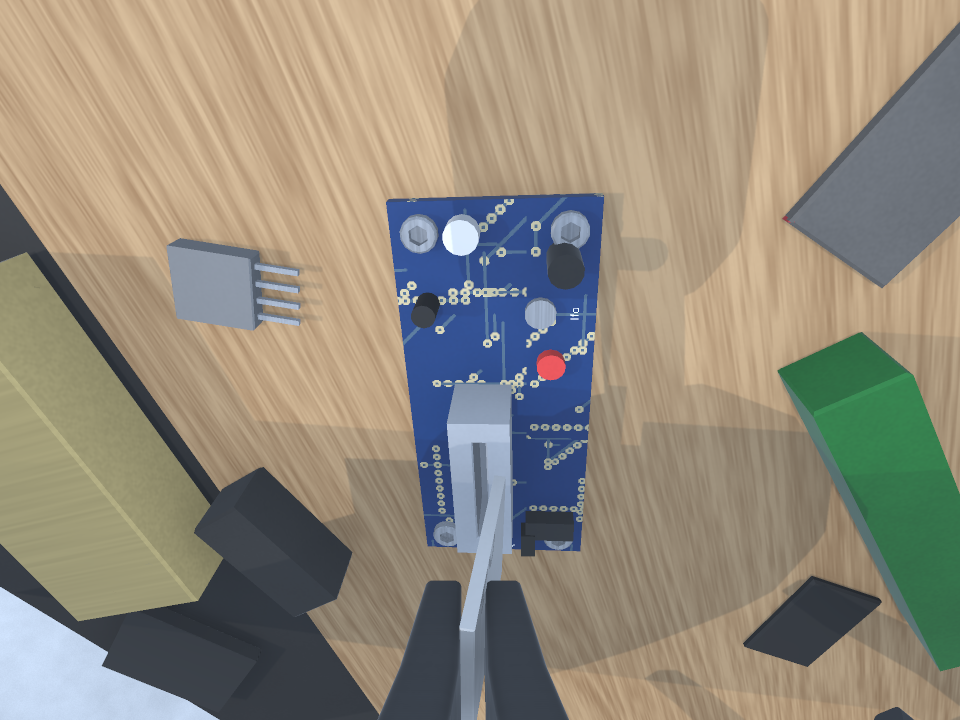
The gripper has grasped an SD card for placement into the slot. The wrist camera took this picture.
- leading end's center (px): x=498, y=525
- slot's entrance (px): x=481, y=493
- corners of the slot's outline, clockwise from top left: x=472, y=443, x=485, y=444, x=489, y=538, x=477, y=537
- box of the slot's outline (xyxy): [472, 443, 489, 538]
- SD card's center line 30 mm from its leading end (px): x=469, y=674
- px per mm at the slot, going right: 5.1
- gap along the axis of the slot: 5.1 mm
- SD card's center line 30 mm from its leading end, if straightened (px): x=489, y=681
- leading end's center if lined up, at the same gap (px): x=479, y=512
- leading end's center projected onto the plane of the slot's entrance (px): x=499, y=506

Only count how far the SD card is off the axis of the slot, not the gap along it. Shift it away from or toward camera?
Toward

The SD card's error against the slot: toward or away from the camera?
Away

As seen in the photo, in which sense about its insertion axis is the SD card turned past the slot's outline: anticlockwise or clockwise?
clockwise

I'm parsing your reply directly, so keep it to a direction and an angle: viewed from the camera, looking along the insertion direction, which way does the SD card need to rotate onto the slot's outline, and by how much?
counterclockwise 2.7°

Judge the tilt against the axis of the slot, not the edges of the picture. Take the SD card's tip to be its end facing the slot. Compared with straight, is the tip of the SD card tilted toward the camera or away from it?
The tip is tilted 2.0° away from the camera.

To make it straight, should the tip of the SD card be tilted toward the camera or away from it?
The tip should be tilted 2.0° toward the camera.

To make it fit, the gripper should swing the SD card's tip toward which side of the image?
Left
